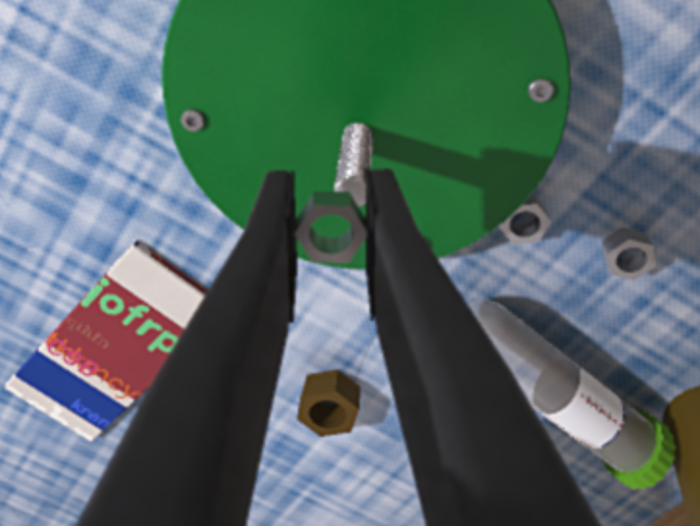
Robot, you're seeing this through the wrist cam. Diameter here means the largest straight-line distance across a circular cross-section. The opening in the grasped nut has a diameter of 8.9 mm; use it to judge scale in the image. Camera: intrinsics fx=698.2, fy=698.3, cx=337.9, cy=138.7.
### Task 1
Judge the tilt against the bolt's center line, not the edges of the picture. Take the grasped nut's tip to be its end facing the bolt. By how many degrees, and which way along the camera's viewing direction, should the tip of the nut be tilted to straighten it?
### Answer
5.8° toward the camera

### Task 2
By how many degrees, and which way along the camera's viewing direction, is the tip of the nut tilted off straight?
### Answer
5.8° away from the camera

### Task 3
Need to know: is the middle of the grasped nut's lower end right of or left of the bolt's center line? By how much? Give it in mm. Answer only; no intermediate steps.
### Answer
left, 3.6 mm

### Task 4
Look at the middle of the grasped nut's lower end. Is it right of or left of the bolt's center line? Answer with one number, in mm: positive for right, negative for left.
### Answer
-3.6
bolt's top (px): (351, 194)
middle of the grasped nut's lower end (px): (331, 219)
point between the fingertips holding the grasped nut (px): (330, 220)
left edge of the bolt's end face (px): (334, 191)
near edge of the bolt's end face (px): (353, 179)
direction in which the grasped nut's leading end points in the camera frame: [-0.02, -0.35, 0.94]
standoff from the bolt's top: 10.7 mm
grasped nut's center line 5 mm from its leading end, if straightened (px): (329, 232)
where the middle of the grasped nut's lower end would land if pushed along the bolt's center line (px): (335, 193)
